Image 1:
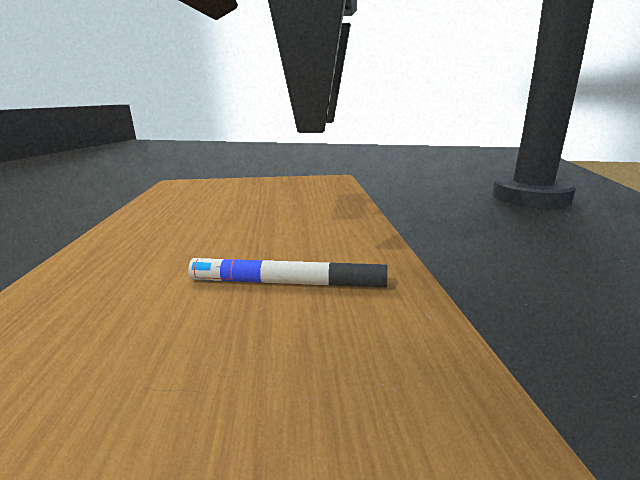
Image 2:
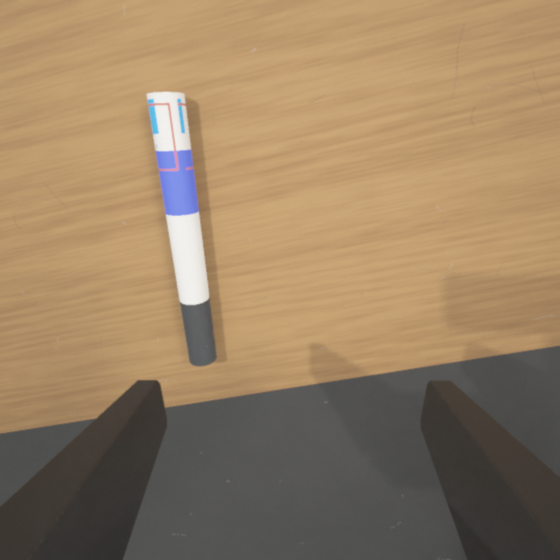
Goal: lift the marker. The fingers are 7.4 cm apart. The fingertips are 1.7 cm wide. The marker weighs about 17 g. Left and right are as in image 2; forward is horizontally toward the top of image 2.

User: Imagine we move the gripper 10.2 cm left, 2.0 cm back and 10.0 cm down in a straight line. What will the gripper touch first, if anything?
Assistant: The marker
